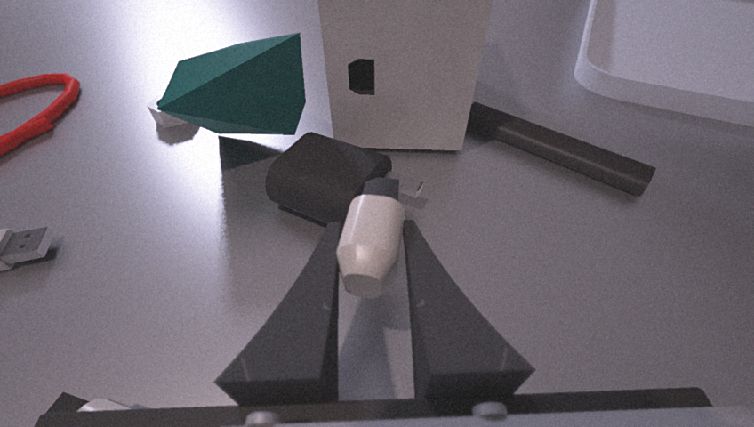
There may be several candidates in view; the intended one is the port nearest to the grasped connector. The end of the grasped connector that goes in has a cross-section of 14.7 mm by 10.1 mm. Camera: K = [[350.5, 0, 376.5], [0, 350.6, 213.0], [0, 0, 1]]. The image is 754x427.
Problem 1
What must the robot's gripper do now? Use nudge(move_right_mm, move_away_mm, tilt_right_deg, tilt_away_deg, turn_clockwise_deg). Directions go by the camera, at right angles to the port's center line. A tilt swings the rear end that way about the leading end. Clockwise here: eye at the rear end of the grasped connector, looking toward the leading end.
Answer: nudge(-12.7, -3.9, 6, -1, 0)
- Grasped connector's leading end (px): (382, 195)
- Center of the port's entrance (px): (361, 77)
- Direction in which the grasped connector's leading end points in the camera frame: [0.16, -0.72, 0.67]
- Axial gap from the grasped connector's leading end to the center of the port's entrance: 0.0659 m
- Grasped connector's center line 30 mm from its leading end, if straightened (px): (376, 277)
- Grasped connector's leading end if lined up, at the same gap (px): (342, 180)
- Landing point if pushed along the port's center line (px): (389, 90)
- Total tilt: 5.7 degrees
